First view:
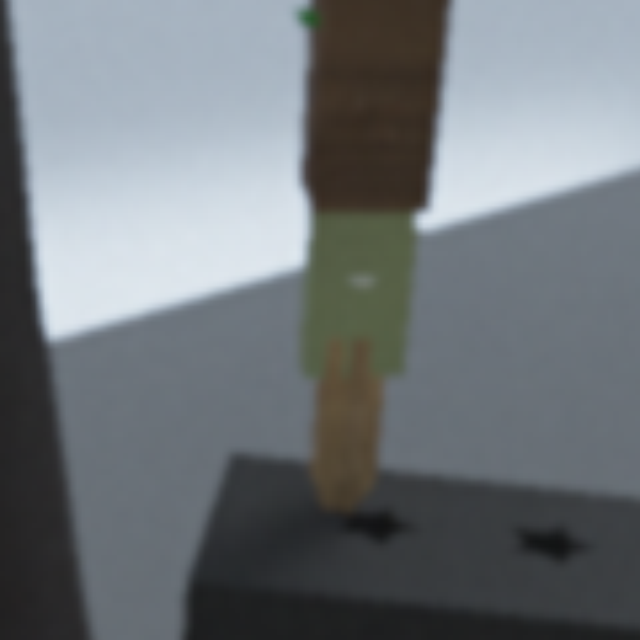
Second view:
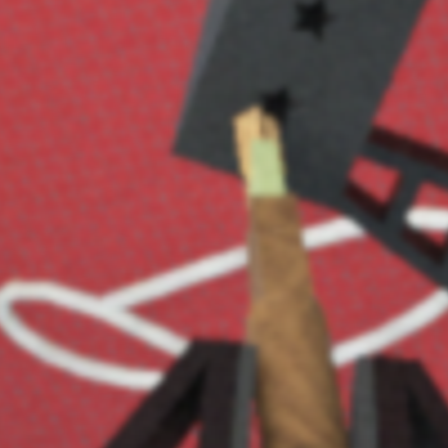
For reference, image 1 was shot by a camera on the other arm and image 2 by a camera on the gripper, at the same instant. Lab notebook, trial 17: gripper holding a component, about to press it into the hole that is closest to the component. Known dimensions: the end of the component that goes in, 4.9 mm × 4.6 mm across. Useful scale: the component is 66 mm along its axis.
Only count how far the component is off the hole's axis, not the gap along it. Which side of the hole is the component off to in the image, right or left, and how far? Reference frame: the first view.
Left, 2 mm
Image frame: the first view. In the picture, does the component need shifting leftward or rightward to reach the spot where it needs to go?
It needs shifting rightward.
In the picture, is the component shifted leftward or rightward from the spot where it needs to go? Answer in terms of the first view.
It's shifted leftward.
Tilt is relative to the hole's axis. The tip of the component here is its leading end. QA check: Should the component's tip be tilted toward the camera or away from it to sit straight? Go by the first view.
The tip should be tilted 9° toward the camera.
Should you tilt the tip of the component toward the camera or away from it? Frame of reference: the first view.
toward
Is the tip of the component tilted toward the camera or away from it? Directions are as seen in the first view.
away
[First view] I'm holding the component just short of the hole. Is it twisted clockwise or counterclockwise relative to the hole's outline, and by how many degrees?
Counterclockwise, 16 degrees.
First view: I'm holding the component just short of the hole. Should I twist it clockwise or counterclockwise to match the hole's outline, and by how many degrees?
Clockwise, 16 degrees.
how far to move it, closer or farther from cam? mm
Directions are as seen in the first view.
closer, 2 mm
